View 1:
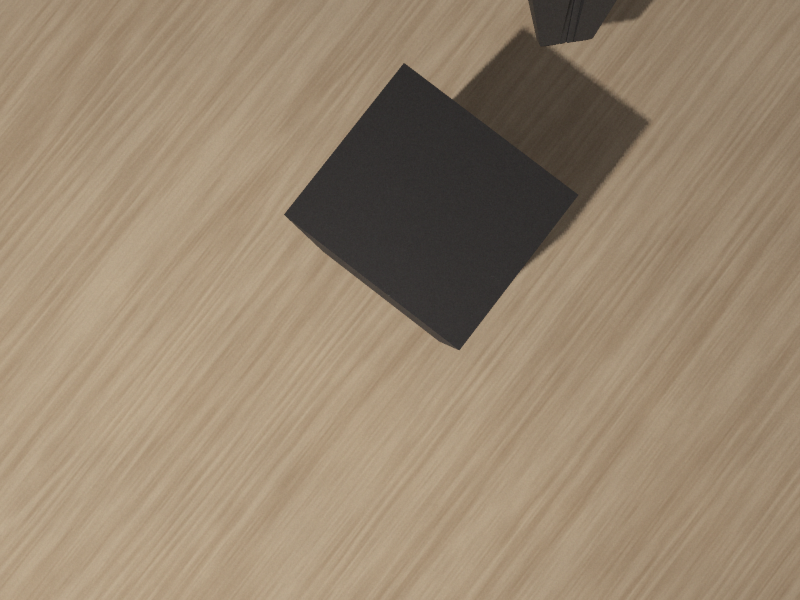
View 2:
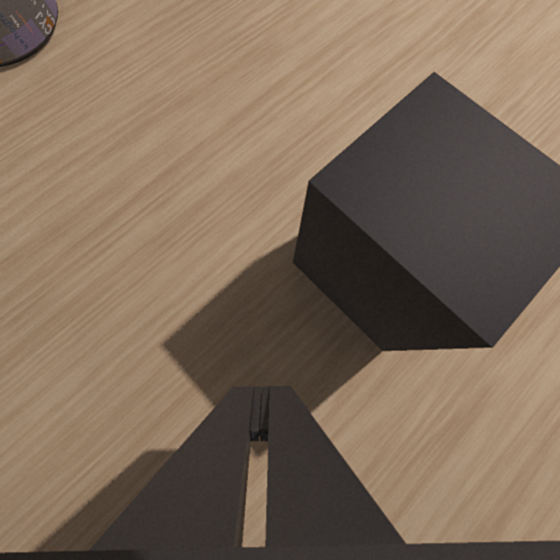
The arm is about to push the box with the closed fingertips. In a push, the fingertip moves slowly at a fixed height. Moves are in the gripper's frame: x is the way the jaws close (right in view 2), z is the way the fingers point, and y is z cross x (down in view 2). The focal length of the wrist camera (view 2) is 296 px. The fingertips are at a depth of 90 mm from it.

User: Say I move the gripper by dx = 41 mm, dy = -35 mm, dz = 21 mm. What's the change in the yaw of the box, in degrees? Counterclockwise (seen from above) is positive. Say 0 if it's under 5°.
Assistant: 0
